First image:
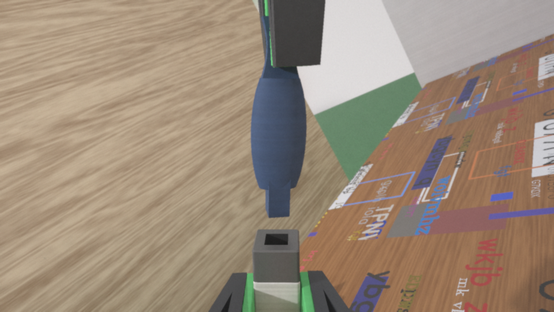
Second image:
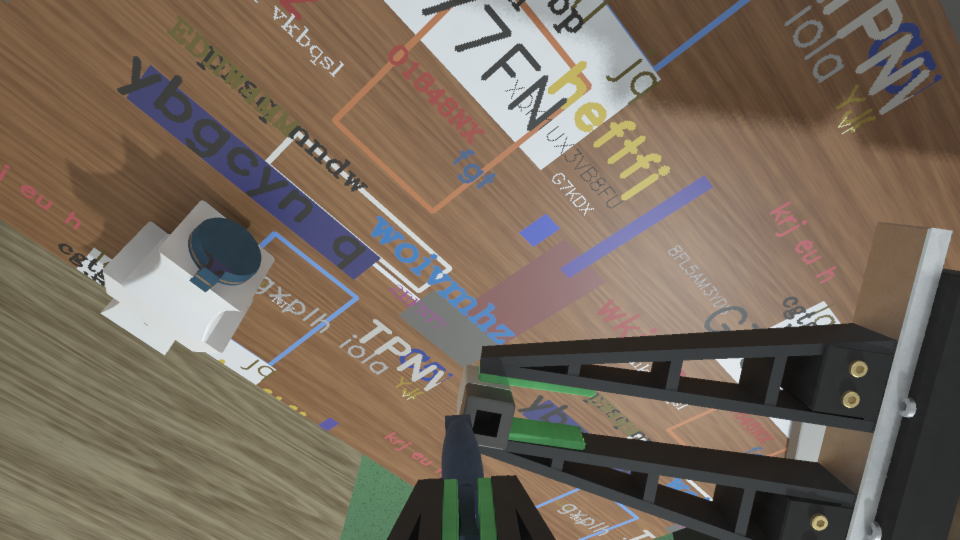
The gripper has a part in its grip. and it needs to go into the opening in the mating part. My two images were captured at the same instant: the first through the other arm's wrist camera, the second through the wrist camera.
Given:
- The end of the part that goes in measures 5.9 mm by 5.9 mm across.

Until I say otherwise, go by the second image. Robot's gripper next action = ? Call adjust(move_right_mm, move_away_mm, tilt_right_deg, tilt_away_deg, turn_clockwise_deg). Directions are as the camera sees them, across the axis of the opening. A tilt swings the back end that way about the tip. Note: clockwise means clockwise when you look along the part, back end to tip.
adjust(6.8, 1.9, -2, 2, 13)
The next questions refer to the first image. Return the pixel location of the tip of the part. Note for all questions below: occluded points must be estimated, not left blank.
(277, 213)
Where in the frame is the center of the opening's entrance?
(276, 239)
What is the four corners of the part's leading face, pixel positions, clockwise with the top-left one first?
(265, 209), (285, 208), (289, 216), (268, 218)
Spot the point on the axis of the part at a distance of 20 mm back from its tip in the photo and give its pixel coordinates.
(278, 144)
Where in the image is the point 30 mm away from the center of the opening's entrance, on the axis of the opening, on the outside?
(273, 128)
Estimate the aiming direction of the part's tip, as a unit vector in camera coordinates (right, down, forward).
[-0.02, 0.96, 0.27]
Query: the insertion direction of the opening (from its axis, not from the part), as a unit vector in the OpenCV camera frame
[0.03, 0.97, 0.25]
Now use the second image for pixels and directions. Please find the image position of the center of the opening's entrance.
(486, 423)
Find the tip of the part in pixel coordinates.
(457, 426)
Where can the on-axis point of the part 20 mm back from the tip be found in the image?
(461, 465)
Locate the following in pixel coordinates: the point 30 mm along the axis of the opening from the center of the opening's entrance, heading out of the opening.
(496, 490)
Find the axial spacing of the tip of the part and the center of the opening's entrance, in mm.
4
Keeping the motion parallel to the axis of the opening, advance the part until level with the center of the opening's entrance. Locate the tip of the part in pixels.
(457, 418)
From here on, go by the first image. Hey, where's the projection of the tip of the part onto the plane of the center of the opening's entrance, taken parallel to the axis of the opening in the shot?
(277, 226)
